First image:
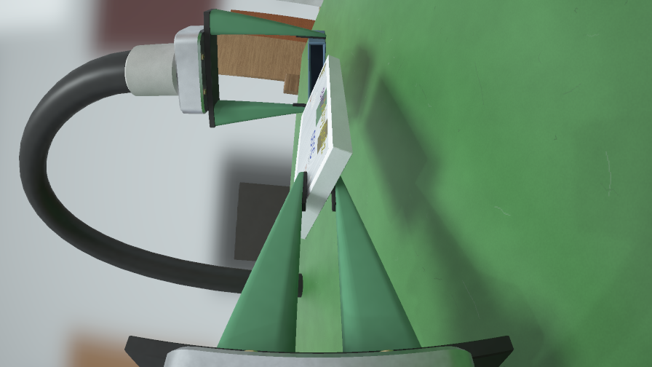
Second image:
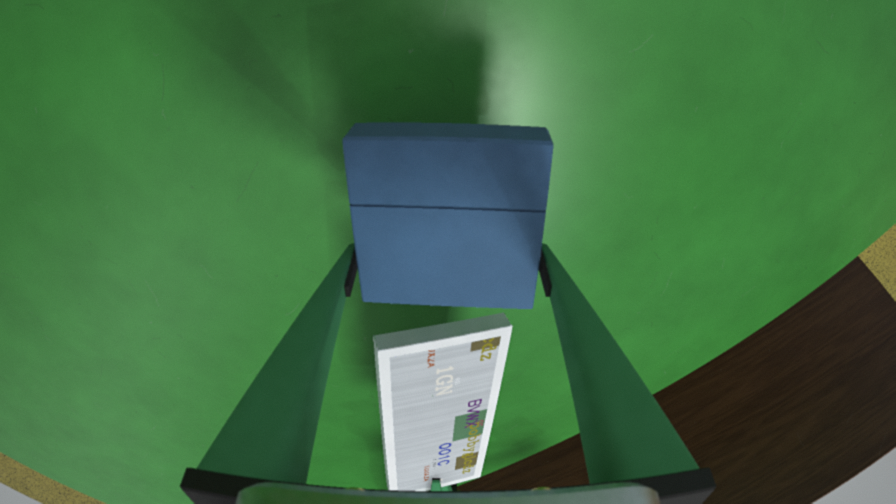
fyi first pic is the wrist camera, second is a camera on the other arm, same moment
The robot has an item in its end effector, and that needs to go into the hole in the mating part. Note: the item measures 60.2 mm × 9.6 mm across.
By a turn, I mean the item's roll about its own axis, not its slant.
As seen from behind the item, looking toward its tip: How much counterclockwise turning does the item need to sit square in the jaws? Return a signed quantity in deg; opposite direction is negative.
22
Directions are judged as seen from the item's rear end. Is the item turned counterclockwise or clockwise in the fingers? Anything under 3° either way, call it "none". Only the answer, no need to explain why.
clockwise
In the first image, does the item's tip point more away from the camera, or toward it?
away
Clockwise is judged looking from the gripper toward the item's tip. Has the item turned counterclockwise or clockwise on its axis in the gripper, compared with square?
clockwise
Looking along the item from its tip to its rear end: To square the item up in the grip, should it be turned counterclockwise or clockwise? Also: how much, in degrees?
22° clockwise
